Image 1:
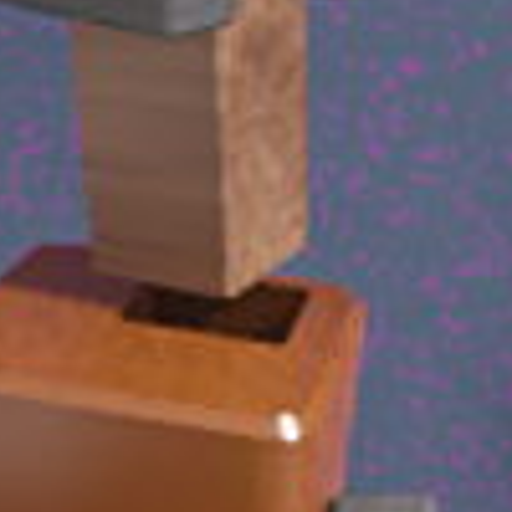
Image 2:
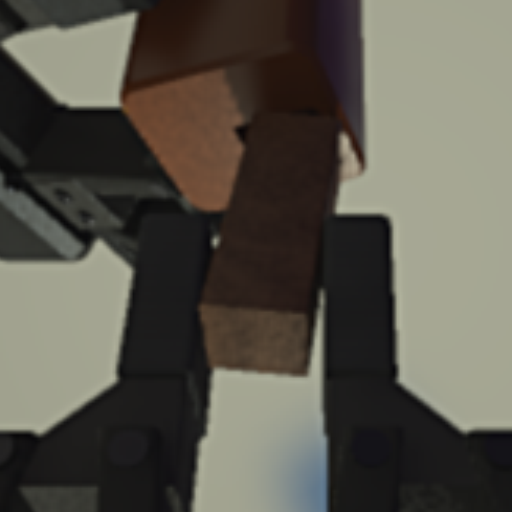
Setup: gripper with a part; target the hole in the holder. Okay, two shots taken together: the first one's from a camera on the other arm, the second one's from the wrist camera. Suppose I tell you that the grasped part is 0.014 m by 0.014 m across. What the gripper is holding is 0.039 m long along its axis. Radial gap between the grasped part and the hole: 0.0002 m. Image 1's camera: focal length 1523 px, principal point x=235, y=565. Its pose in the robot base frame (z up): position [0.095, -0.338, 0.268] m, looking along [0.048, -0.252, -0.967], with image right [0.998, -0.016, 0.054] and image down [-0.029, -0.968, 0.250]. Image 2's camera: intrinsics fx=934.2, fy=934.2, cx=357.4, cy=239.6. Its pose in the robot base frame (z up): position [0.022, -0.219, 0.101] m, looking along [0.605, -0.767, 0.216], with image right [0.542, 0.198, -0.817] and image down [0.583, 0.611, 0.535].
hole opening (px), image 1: x=217, y=304
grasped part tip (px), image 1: x=201, y=255
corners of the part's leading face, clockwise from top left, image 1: x=89, y=270, x=177, y=216, x=311, y=240, x=229, y=299
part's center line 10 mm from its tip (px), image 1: x=195, y=141
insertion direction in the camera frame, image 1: [-0.09, 0.86, 0.50]
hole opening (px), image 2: x=289, y=146
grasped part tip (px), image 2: x=298, y=148
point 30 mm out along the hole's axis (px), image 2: x=282, y=295
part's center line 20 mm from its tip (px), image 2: x=278, y=238
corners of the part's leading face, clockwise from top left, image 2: x=252, y=110, x=341, y=118, x=341, y=183, x=257, y=176
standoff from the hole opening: 3.2 mm
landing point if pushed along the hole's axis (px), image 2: x=298, y=134
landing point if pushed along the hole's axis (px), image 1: x=199, y=290
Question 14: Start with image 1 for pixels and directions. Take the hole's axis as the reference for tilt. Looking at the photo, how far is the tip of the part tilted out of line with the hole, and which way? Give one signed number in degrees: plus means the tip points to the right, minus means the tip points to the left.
7.2°
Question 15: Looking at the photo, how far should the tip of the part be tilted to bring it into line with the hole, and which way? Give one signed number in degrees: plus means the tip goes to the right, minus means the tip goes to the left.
-7.2°
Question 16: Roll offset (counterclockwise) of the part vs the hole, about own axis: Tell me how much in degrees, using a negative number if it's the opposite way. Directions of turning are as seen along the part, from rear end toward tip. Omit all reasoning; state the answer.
-18.7
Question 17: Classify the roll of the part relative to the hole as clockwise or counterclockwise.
clockwise
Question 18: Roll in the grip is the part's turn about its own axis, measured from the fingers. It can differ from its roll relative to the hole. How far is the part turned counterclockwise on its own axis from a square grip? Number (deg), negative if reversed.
-0.3
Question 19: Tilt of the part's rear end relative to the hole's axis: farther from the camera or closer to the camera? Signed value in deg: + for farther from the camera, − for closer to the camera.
-3.5
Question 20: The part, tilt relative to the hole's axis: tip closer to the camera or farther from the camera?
farther
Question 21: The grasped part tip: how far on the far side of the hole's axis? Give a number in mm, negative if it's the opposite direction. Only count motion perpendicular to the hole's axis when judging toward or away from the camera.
2.9
